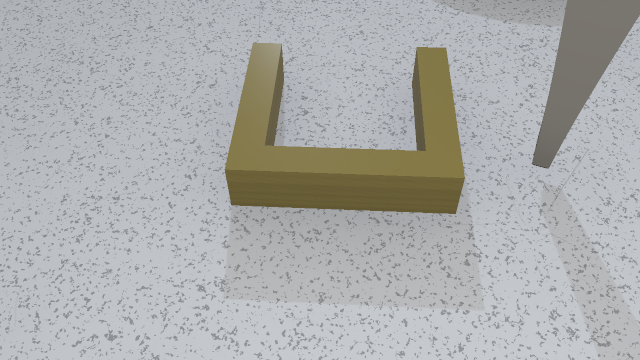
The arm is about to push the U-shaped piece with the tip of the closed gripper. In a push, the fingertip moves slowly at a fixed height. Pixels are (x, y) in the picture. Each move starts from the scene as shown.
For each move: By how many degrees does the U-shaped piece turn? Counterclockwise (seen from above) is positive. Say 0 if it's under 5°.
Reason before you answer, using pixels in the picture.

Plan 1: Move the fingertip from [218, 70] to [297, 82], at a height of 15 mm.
Center of mass: [345, 136]
Looking along the push, its line passes 30 mm left of the center of mass.
Pushing on the left turns it clockwise.
Answer: -15

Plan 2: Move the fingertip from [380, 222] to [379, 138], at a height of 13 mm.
Center of mass: [345, 136]
Looking along the push, its line passes 16 mm right of the center of mass.
Pushing on the right turns it counterclockwise.
Answer: 19

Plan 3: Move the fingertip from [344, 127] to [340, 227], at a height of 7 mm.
Center of mass: [345, 136]
Looking along the push, its line passes 1 mm right of the center of mass.
That leaves almost no lever to turn it.
Answer: 0

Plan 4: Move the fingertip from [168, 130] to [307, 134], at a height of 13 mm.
Center of mass: [345, 136]
Looking along the push, its line passes 1 mm right of the center of mass.
That leaves almost no lever to turn it.
Answer: 0

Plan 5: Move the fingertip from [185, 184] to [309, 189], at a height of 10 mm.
Center of mass: [345, 136]
Looking along the push, its line passes 33 mm right of the center of mass.
Pushing on the right turns it counterclockwise.
Answer: 17

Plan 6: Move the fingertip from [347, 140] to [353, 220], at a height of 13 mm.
Center of mass: [345, 136]
Looking along the push, its line passes 1 mm left of the center of mass.
That leaves almost no lever to turn it.
Answer: 0

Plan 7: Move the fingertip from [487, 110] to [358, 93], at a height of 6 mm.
Center of mass: [345, 136]
Looking along the push, its line passes 39 mm right of the center of mass.
Pushing on the right turns it counterclockwise.
Answer: 27

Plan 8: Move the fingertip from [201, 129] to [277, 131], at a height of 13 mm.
Center of mass: [345, 136]
The line of the push goes through the center of mass.
That leaves almost no lever to turn it.
Answer: 0
